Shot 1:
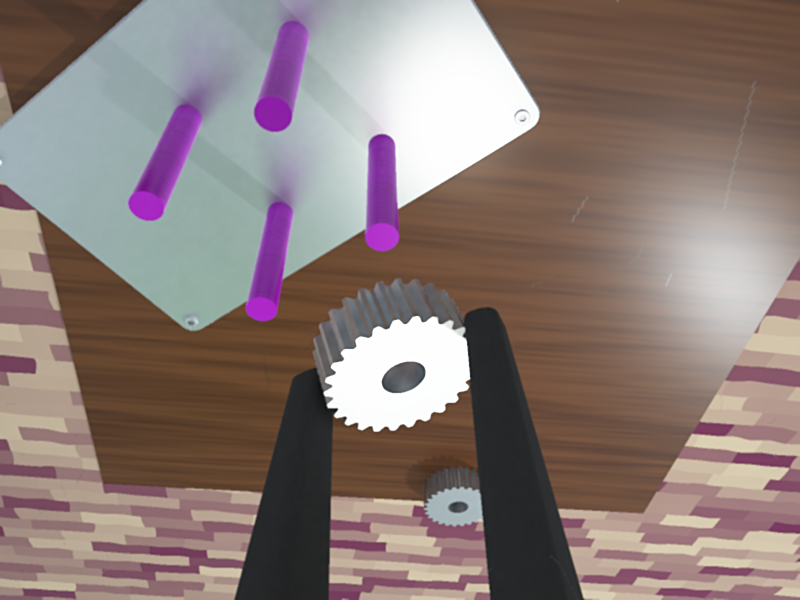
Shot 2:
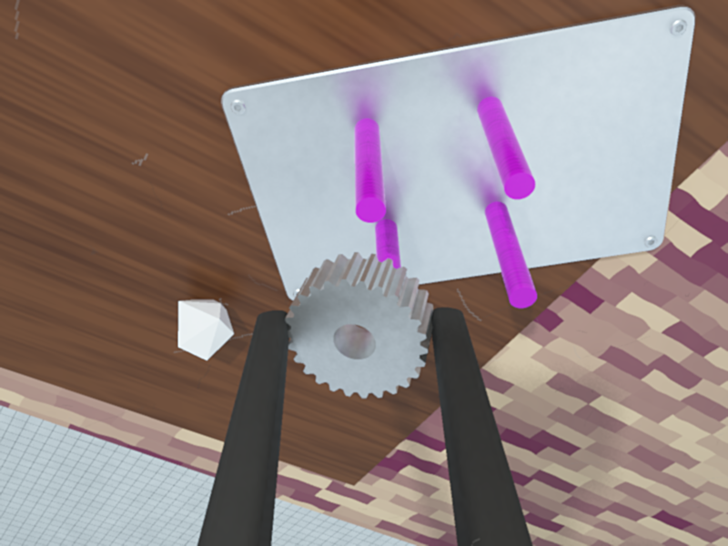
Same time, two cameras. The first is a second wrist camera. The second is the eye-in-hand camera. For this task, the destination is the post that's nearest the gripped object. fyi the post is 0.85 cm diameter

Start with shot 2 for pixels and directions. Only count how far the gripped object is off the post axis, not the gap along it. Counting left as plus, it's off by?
2 mm
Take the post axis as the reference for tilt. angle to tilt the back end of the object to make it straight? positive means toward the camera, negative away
-8°
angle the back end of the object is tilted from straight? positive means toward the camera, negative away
+8°
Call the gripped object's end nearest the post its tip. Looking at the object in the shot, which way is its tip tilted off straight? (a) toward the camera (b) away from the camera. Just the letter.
b
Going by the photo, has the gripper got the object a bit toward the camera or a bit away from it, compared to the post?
A bit away from the camera, 1 mm.
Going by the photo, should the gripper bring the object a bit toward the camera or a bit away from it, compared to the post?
A bit toward the camera, 1 mm.
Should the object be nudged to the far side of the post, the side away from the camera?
No
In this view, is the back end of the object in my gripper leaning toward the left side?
Yes
